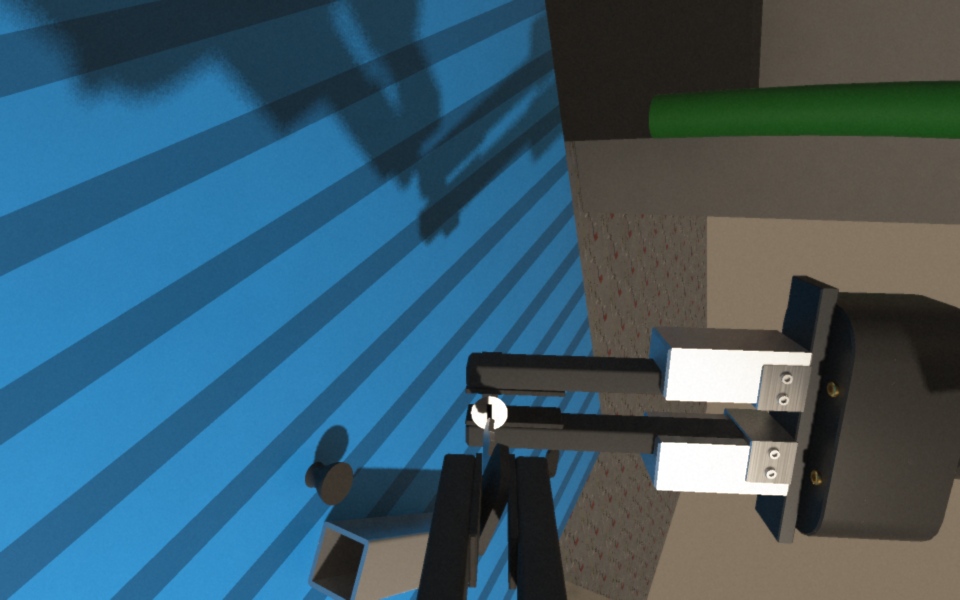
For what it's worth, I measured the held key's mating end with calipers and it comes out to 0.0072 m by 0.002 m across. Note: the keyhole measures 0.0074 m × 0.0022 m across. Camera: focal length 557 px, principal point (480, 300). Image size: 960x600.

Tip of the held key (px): (489, 422)
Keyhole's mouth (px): (489, 413)
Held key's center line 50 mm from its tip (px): (490, 516)
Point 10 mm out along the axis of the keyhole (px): (488, 425)
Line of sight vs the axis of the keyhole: 26 deg
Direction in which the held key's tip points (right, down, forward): [0.01, -0.31, 0.95]
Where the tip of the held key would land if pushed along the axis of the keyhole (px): (489, 416)
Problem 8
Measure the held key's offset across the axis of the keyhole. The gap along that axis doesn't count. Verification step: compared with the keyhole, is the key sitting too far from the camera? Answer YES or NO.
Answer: YES
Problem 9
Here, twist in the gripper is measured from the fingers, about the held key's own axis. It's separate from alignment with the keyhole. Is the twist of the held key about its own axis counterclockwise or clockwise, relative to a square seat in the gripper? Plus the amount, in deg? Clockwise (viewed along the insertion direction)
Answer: Clockwise, 19 deg
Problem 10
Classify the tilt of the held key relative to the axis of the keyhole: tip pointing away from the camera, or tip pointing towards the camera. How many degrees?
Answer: Towards, 4 deg
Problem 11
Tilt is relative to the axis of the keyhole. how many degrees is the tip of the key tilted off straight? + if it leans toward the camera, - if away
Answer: +4°
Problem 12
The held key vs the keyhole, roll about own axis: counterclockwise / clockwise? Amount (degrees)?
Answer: Clockwise, 19 deg
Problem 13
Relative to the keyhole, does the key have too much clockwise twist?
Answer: Yes.
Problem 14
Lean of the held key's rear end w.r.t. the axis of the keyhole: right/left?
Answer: Right
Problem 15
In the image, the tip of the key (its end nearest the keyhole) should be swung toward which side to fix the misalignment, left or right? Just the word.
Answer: right
